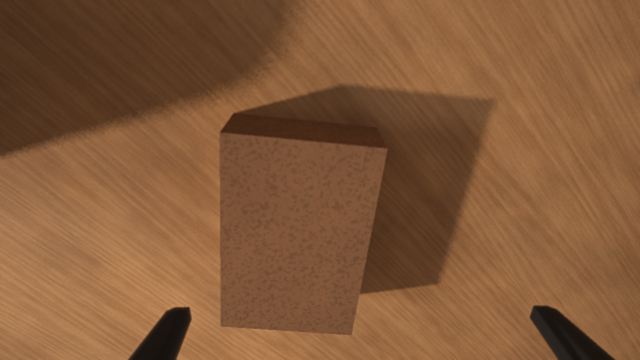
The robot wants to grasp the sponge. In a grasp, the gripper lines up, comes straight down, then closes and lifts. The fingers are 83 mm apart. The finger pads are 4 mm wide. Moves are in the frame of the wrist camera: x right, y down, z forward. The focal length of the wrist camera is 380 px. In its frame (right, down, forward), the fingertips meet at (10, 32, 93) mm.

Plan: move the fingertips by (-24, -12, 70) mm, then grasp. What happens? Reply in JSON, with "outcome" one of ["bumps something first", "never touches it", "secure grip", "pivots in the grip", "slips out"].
{"outcome": "secure grip"}

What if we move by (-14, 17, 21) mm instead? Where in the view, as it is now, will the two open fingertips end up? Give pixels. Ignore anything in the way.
(166, 343) and (444, 342)

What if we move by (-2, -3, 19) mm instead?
(208, 279) and (489, 279)
